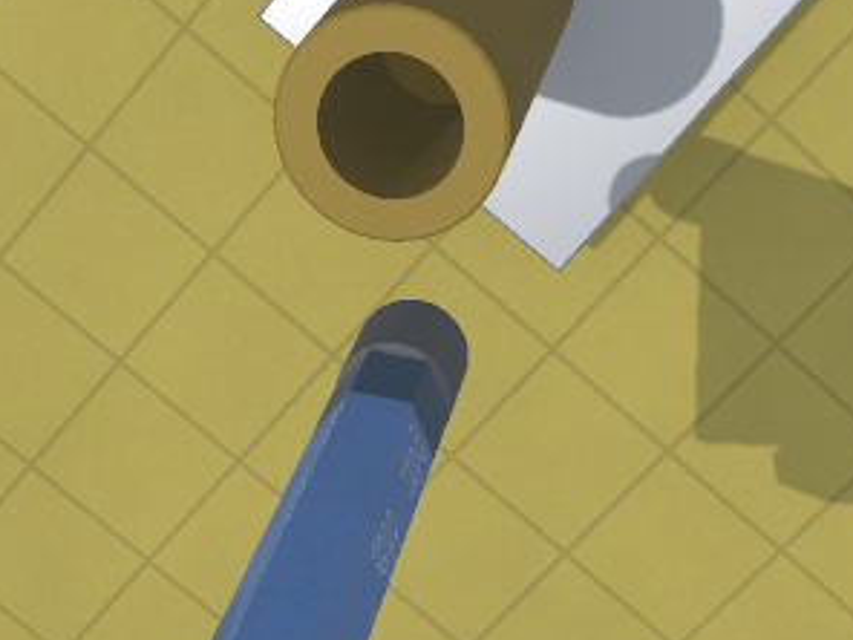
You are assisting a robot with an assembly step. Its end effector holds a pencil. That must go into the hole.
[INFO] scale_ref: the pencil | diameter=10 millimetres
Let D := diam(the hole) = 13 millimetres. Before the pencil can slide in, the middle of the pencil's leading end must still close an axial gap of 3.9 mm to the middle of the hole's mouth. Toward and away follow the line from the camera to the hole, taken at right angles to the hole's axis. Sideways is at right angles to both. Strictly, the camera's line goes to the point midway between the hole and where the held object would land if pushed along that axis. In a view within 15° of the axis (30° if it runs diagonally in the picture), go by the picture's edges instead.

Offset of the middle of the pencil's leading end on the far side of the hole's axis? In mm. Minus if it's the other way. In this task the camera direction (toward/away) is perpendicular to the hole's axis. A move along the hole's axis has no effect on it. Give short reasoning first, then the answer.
Leading end at (414, 349), hole at (390, 126)
Gap along the axis ≈ 3.9 mm
Pushed straight in, it lands at (420, 335)
Its miss has a component of 169.2 px farther from the camera
Scale that way ≈ 10.8 px/mm
Offset = 169.2 / 10.8 = 15.7 mm
So: 15.7
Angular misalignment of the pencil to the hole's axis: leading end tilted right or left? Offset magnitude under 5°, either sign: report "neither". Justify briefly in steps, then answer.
Leading end at (414, 349)
50 mm back along its center line: (313, 586)
If it were straight, that would be at (309, 583)
The difference has a component of 4.8 px right
At about 14.17 px/mm, that's 4.8 / 14.17 = 0.3 mm
Its back end leans asin(0.3 / 50) = 0° that way
So: neither
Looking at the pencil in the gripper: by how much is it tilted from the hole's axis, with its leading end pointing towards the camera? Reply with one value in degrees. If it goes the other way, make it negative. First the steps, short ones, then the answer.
If it were straight, the pencil would be seen about 21° from end-on
It's seen about 21° from end-on
Its back end leans 21 - 21 = 0°
So: 0
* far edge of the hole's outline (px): (358, 190)
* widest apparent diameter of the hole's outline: 152 px
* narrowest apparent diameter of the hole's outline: 143 px
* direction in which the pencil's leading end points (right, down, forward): [0.10, -0.45, 0.89]
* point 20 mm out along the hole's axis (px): (351, 189)
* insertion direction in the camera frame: [0.11, -0.44, 0.89]
